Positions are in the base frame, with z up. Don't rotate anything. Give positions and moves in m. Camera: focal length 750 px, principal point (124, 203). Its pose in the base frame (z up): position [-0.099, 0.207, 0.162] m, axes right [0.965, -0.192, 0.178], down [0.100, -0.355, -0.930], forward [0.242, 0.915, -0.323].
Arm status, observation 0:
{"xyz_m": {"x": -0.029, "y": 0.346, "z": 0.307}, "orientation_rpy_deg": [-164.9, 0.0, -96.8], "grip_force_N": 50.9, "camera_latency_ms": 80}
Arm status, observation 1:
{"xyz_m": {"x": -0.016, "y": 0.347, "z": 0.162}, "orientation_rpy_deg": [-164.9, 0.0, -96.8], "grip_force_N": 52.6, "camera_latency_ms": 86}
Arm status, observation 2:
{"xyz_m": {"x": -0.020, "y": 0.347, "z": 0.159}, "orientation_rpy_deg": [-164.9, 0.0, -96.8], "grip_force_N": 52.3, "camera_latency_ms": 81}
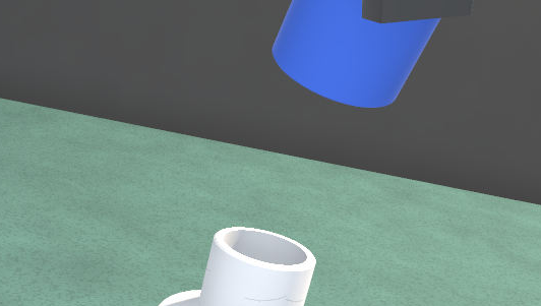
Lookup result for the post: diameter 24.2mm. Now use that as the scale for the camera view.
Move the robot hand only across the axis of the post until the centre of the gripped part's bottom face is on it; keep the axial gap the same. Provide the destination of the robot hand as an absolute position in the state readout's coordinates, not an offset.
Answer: {"x": -0.023, "y": 0.351, "z": 0.159}

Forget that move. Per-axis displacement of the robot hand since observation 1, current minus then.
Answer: {"x": -0.004, "y": 0.000, "z": -0.003}
